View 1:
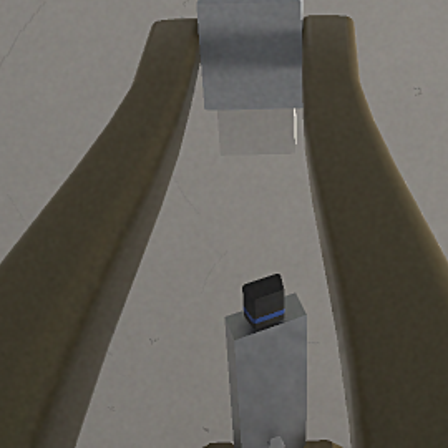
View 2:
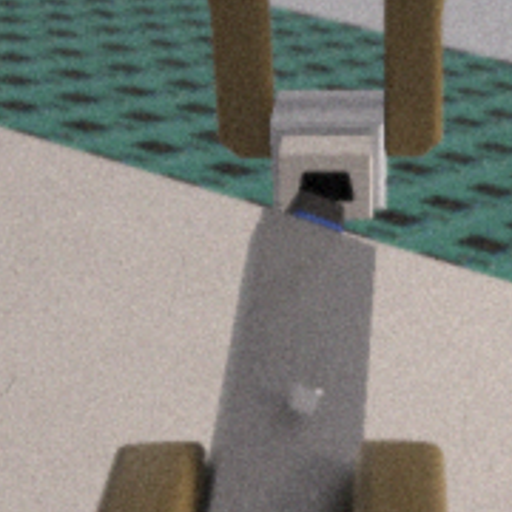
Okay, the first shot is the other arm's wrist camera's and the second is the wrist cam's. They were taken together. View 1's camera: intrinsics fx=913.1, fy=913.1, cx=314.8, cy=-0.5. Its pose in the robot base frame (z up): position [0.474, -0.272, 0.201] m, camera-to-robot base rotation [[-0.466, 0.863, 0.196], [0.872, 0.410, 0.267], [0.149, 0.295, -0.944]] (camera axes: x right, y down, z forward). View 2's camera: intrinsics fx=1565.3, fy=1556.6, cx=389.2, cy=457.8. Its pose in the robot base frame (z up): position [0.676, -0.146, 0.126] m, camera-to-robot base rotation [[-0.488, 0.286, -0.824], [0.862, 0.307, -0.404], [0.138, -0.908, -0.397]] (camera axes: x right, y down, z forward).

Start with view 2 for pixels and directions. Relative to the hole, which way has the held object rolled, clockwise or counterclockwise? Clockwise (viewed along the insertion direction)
clockwise
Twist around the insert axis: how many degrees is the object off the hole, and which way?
23°, clockwise
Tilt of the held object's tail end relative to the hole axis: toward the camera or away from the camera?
away
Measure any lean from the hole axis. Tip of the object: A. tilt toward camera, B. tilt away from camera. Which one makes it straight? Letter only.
B
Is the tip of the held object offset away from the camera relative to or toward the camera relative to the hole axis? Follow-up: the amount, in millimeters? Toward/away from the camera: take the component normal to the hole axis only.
toward, 4.4 mm
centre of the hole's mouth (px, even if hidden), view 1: (259, 140)
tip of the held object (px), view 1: (264, 286)
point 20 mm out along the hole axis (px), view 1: (265, 255)
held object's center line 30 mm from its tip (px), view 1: (268, 407)
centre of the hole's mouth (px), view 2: (325, 186)
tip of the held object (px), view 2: (316, 210)
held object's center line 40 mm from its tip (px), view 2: (285, 456)
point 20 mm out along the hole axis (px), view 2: (319, 244)
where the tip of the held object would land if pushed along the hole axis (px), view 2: (324, 149)
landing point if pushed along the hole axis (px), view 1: (257, 156)
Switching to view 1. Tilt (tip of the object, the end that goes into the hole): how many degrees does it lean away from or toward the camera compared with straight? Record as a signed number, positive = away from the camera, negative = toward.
-12°
